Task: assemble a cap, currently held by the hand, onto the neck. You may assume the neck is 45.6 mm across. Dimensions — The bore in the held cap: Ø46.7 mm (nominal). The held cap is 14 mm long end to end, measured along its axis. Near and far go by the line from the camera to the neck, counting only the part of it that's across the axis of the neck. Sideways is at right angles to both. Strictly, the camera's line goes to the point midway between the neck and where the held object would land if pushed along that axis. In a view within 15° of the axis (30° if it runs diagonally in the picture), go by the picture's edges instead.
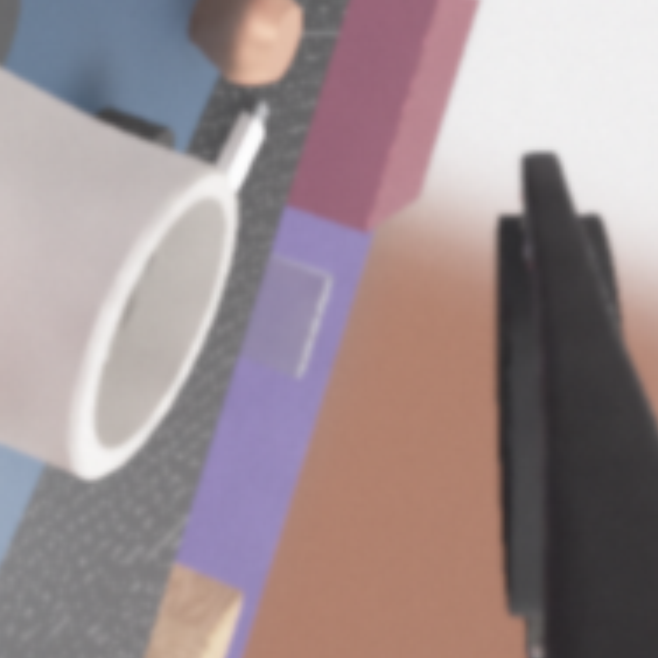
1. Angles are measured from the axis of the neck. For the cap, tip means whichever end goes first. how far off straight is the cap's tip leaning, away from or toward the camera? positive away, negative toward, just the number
-4°

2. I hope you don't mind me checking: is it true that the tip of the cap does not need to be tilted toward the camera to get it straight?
Yes

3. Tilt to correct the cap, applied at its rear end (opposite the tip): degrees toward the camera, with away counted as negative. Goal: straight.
4°

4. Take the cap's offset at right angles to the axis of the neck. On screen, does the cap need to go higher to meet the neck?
No

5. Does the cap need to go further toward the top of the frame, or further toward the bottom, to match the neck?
Further toward the bottom

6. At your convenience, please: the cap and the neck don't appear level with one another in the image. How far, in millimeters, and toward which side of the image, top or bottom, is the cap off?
Toward the top, 5 mm

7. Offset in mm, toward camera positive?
8 mm

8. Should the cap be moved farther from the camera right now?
Yes

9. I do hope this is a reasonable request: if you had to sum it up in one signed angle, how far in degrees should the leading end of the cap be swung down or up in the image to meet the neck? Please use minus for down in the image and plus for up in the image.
+21°
